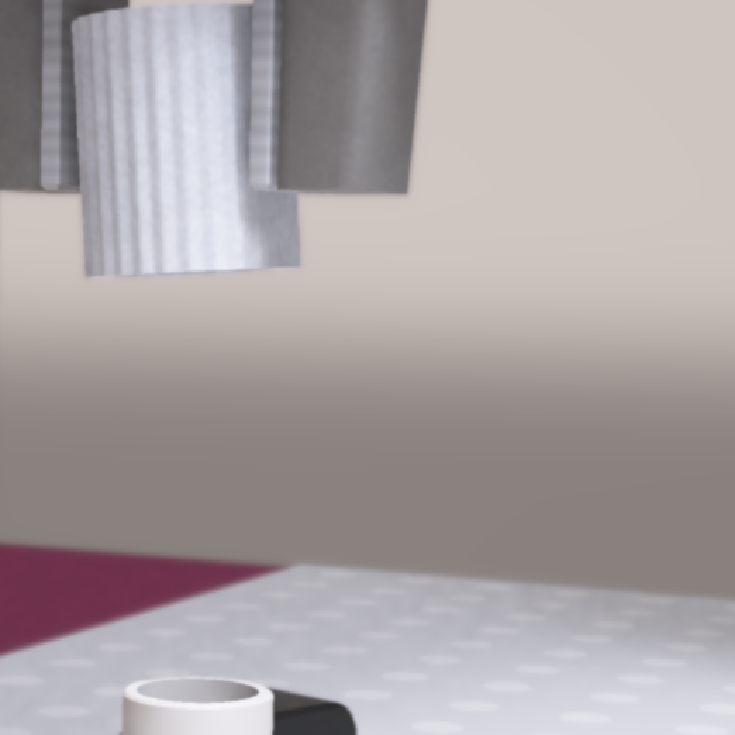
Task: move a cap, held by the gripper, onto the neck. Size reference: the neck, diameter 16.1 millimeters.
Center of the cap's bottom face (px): [193, 272]
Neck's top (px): [197, 690]
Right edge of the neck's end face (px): [272, 691]
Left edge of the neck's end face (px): [122, 689]
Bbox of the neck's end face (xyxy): [123, 676, 272, 705]
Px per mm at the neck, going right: 9.3
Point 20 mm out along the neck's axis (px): [201, 504]
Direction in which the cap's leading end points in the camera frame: [0.05, 1.00, 0.07]
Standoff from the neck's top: 44.6 mm
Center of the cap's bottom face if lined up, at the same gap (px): [206, 273]
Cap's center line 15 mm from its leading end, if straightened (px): [196, 127]
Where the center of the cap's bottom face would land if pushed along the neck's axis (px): [184, 694]

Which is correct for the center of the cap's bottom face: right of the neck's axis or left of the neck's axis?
Left

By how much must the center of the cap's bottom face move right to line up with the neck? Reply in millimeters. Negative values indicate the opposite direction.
1.4

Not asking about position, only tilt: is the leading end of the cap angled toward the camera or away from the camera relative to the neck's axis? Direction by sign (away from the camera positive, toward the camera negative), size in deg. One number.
-0.9

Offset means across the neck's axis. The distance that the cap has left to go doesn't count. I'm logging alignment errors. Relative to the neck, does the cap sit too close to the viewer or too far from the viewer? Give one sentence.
It sits too close to the viewer.

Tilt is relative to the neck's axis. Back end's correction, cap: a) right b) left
a

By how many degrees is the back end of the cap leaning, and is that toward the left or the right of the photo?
4.1°, toward the left.
